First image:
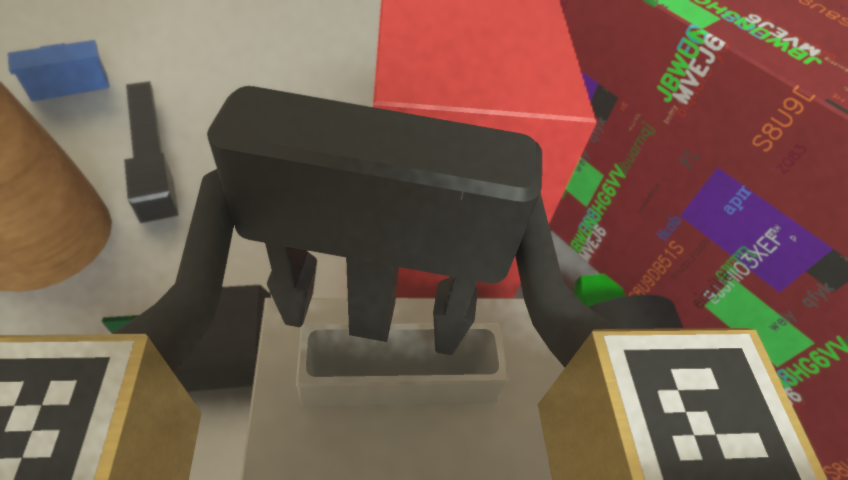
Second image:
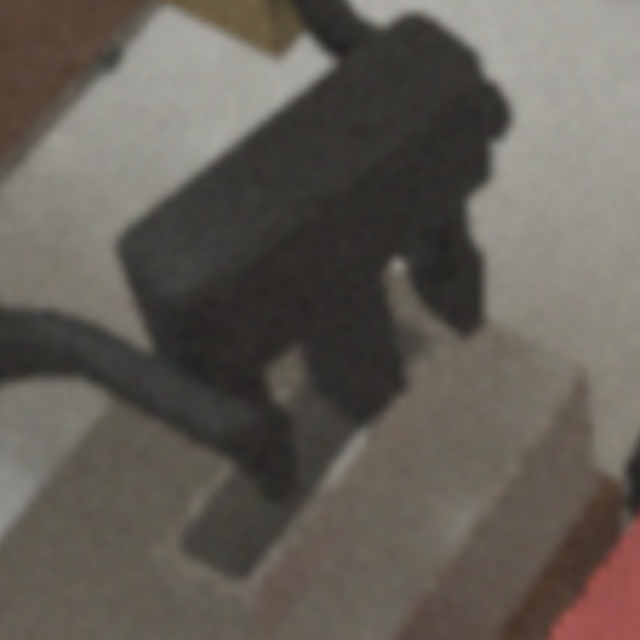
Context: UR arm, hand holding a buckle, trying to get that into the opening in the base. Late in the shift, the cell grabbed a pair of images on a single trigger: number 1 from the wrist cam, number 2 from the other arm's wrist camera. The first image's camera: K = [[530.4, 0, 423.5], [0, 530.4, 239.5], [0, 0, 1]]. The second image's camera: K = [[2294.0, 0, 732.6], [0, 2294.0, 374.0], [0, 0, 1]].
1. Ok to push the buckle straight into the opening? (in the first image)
Not yet. Roll the buckle 12 deg counterclockwise, as seen from its tail end. Shift the buckle 6.0 mm right and 2.9 mm closer to the camera. Then push it straight in.
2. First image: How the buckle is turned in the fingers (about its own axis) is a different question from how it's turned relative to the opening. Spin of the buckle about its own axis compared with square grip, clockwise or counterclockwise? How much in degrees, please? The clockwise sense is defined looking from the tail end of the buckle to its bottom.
12 deg clockwise
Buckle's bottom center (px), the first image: (372, 320)
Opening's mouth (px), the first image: (404, 351)
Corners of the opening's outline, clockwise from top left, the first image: (308, 329), (493, 328), (500, 374), (305, 377)
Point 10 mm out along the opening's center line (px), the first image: (408, 325)
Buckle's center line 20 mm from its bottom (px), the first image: (375, 253)
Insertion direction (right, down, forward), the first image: [-0.11, 0.60, 0.80]
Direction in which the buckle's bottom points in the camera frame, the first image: [-0.09, 0.60, 0.80]
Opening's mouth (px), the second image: (305, 438)
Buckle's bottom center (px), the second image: (359, 390)
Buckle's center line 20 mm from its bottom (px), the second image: (335, 285)
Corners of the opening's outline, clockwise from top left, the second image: (362, 301), (431, 336), (243, 586), (171, 546)
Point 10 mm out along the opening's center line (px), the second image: (290, 391)
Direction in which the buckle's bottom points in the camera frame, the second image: [-0.02, 0.50, 0.86]
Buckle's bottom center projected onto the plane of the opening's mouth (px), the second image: (365, 413)
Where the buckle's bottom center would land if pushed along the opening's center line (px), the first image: (371, 333)
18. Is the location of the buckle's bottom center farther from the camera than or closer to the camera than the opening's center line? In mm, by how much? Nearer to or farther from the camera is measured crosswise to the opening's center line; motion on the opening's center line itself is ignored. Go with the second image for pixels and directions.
1.0 mm farther
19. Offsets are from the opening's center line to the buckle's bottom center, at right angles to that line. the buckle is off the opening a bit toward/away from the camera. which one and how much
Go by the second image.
away, 1.0 mm
